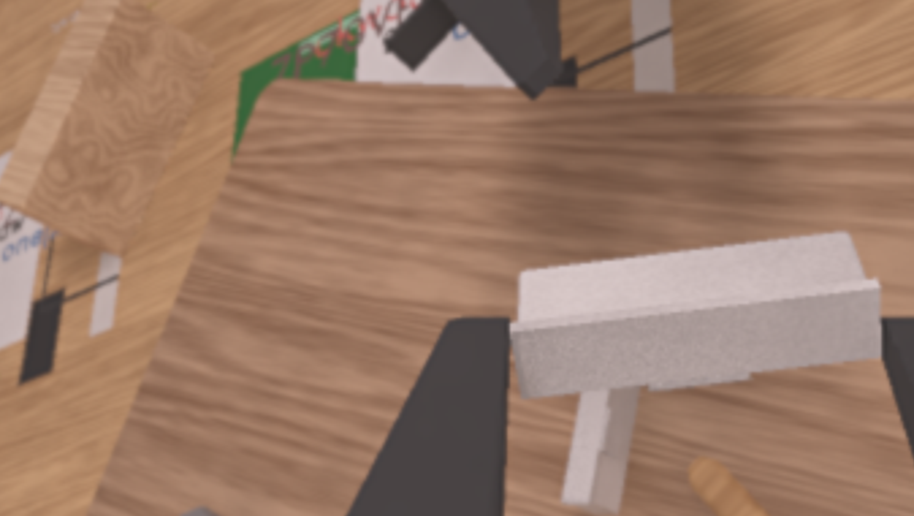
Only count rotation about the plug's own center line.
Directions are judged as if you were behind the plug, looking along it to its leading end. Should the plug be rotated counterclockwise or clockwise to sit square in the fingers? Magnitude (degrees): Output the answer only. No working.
8° clockwise
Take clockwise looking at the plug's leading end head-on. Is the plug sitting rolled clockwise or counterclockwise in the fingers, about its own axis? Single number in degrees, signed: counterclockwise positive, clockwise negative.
-8
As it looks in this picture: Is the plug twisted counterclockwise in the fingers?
Yes
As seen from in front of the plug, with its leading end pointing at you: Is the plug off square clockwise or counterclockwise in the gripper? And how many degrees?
8° clockwise
